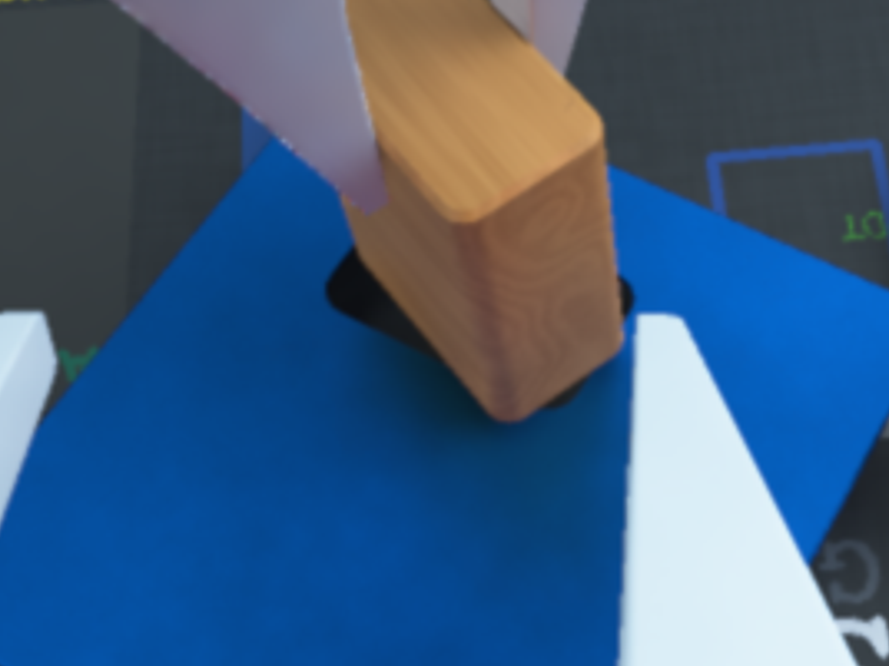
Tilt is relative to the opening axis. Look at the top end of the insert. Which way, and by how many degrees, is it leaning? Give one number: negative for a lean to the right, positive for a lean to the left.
+1.9°

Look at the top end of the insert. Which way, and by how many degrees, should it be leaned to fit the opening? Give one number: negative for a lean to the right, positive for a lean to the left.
-1.9°

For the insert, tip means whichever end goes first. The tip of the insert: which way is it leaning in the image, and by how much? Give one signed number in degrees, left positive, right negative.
-1.9°

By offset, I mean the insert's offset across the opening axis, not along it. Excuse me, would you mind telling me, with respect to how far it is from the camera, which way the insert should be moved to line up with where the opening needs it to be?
Farther from the camera

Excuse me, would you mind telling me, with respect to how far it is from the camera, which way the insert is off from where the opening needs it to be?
Too near the camera

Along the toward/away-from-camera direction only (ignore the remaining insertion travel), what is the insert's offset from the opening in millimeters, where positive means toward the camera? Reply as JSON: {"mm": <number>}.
{"mm": 1}

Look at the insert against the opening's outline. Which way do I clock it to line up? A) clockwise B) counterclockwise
B

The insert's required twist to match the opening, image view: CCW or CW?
CCW

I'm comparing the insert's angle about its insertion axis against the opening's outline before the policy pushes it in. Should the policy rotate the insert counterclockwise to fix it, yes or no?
Yes.

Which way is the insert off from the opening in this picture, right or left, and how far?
Right, 1 mm

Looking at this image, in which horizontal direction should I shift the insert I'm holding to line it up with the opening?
To the left.
